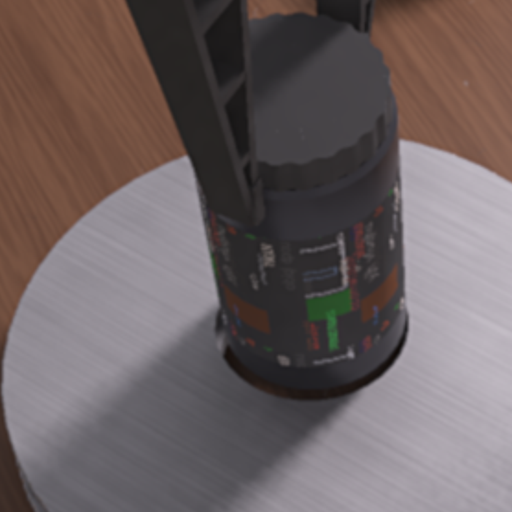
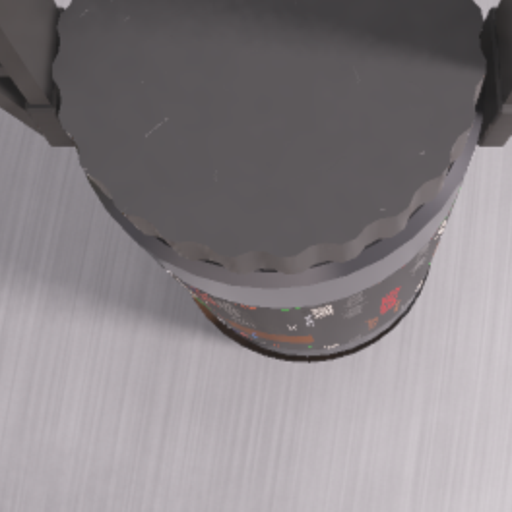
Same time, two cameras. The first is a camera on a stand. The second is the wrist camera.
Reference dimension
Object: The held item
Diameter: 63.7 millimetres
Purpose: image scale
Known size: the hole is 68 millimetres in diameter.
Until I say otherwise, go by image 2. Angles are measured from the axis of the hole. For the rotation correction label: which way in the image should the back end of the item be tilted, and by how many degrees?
Right, 5°
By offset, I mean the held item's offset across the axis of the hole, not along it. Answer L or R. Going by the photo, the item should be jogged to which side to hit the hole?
L
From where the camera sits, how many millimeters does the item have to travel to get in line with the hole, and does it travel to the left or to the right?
0.8 mm, to the left
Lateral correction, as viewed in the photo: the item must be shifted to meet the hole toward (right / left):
Left
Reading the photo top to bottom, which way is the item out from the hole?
Toward the bottom
